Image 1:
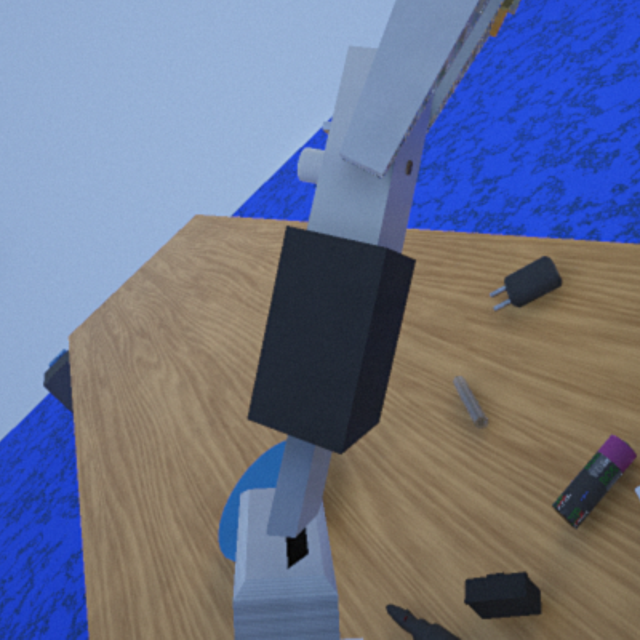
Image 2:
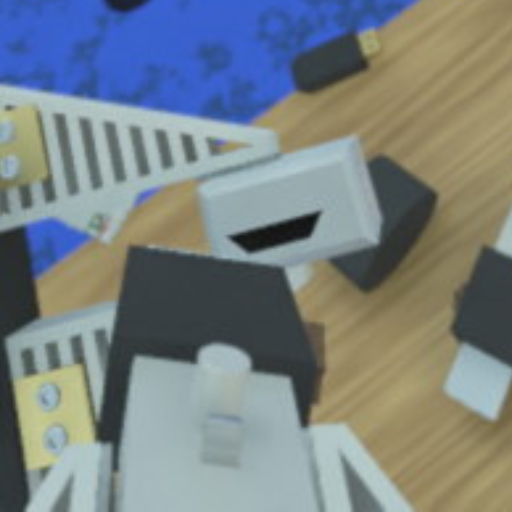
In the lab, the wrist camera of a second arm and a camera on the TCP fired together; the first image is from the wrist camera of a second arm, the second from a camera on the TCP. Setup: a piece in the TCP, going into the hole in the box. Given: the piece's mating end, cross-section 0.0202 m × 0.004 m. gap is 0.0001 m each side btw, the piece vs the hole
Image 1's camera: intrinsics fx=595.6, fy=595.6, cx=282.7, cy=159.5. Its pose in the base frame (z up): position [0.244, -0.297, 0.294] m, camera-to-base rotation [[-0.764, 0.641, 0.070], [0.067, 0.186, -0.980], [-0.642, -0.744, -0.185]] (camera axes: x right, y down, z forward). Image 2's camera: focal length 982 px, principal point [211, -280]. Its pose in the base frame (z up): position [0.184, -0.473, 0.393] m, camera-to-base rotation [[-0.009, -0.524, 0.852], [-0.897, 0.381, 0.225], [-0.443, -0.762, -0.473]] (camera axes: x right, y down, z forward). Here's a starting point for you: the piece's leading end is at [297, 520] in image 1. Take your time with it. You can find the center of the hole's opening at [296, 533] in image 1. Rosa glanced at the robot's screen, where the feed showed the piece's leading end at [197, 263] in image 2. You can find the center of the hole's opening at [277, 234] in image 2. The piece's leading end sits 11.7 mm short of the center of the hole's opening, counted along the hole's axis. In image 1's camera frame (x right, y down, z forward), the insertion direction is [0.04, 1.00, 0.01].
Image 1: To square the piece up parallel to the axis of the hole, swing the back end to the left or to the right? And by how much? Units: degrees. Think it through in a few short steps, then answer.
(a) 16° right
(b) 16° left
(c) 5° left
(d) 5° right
Tip at [297, 520]
50 mm back along its center line: [356, 244]
If it were straight, that would be at [285, 240]
The difference has a component of 73.4 px to the right
At about 5.46 px/mm, that's 73.4 / 5.46 = 13.4 mm
Its back end leans asin(13.4 / 50) = 16° that way, so its tip points to the left
Answer: b
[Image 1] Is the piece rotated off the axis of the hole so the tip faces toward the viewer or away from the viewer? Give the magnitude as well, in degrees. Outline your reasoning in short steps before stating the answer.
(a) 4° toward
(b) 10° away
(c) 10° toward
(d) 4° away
If it were straight, the piece would be seen about 58° from end-on
It's seen about 68° from end-on
Its back end leans 68 - 58 = 10° away from the viewer, so its tip points toward the viewer
Answer: c
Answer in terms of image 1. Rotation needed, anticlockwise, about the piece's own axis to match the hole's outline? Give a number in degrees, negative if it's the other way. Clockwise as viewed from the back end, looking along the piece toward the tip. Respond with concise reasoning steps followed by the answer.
Across its tip, its midline runs from [287, 516] to [307, 525]
Matched to the hole, that would run from [286, 518] to [307, 523]
So it's rolled about 24° clockwise
Answer: 24
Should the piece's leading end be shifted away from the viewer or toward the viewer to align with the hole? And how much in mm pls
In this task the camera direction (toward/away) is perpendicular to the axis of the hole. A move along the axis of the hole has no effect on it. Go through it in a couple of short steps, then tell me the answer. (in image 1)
Tip at [297, 520], hole at [296, 533]
Gap along the axis ≈ 11.7 mm
Pushed straight in, it lands at [299, 585]
Its miss has a component of 52.4 px toward the viewer
Scale that way ≈ 3.59 px/mm
Offset = 52.4 / 3.59 = 14.6 mm
Answer: 14.6 mm away
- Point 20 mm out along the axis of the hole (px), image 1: [292, 435]
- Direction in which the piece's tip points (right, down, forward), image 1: [-0.23, 0.96, -0.14]
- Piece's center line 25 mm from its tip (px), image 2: [200, 327]
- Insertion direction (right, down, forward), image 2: [0.18, 0.33, 0.93]
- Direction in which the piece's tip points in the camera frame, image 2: [-0.04, 0.12, 0.99]
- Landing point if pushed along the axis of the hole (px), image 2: [208, 252]
